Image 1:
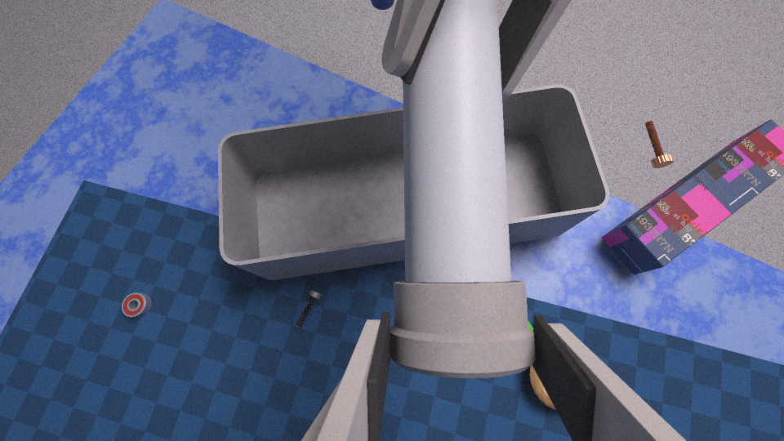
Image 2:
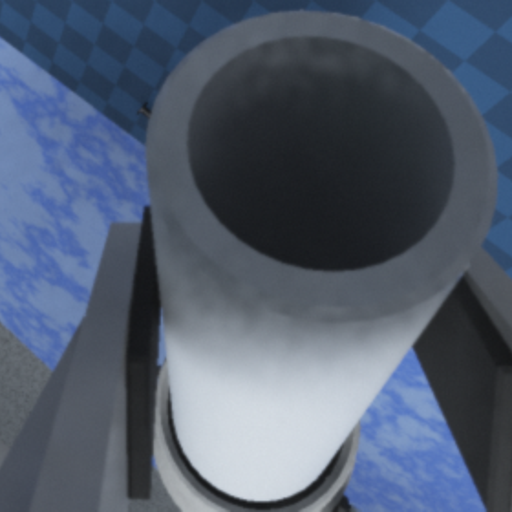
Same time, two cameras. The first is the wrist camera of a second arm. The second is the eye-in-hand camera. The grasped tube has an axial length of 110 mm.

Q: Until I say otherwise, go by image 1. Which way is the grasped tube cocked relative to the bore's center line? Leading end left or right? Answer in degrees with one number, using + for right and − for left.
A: 0
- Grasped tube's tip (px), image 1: (457, 280)
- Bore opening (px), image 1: (457, 281)
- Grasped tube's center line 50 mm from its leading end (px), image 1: (452, 129)
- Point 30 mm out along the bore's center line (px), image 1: (454, 188)
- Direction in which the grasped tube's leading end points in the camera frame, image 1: [0.01, 0.99, -0.13]
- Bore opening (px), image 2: (256, 407)
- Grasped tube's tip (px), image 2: (255, 406)
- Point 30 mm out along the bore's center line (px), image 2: (265, 367)
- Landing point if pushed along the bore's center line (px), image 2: (255, 406)
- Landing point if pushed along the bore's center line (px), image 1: (457, 281)
